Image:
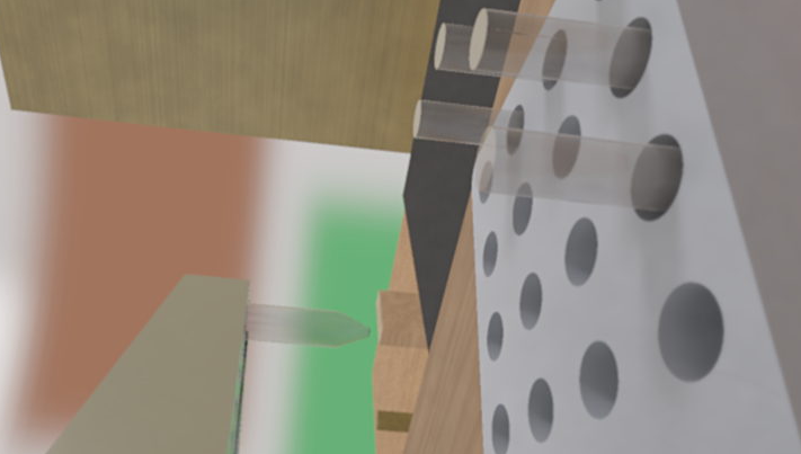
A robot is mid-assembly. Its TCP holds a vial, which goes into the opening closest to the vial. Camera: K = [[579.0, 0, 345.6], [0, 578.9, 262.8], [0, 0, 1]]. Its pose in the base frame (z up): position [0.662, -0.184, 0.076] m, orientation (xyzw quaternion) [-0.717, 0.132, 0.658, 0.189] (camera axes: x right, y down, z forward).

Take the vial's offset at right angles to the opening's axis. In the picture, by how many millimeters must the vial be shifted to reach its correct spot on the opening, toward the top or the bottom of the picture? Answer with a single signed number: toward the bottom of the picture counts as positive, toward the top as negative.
-1.8 mm
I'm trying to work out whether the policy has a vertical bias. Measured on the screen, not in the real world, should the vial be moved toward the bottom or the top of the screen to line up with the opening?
Top
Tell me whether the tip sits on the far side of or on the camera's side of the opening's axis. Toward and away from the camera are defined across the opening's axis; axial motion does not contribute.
Far side
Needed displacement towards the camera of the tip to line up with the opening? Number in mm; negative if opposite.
+3.0
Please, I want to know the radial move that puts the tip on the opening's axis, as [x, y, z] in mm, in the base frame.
[3.4, 0.6, 0.0]
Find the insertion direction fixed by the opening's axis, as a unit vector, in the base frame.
[0.00, 0.00, -1.00]
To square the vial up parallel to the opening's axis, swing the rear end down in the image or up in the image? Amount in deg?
0 degrees
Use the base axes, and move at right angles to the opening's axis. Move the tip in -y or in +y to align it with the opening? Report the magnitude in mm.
+y, 0.6 mm
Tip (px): (369, 332)
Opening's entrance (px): (494, 336)
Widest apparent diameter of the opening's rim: 50 px
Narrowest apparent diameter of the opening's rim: 16 px
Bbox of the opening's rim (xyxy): [486, 311, 503, 361]
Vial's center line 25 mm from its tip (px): (264, 323)
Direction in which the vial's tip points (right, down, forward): [0.99, 0.10, 0.06]
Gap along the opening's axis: 29.7 mm
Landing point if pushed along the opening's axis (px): (490, 343)
